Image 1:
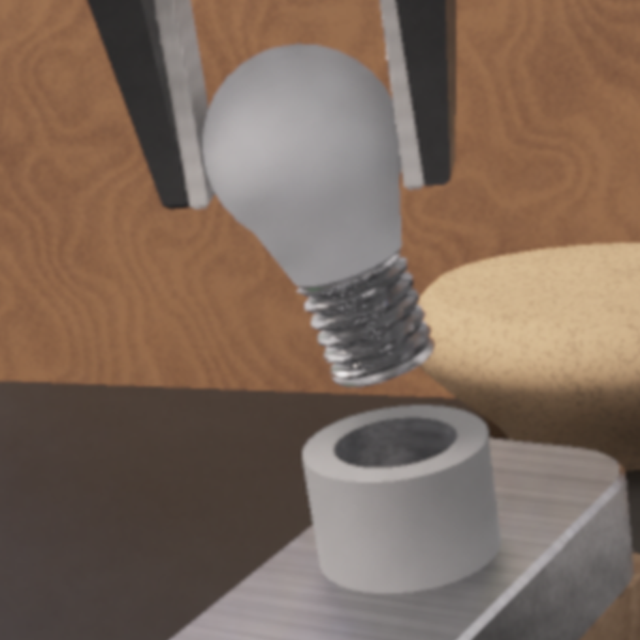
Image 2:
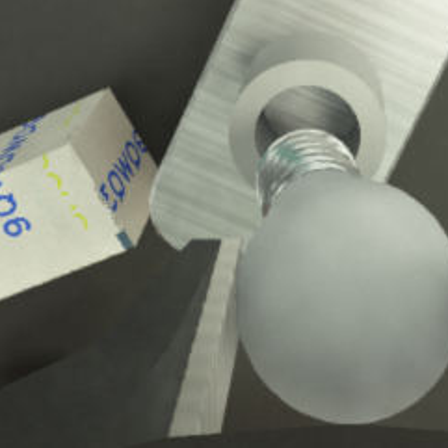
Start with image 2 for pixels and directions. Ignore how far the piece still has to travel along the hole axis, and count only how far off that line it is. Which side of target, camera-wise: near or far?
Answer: Far.
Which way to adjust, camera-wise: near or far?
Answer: Near.
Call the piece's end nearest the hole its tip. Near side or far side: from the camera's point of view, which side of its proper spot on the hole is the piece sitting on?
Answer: Far side
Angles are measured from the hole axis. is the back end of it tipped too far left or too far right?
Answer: right
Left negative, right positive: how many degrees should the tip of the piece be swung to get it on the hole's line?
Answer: 12°
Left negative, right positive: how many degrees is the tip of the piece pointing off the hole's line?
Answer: -12°
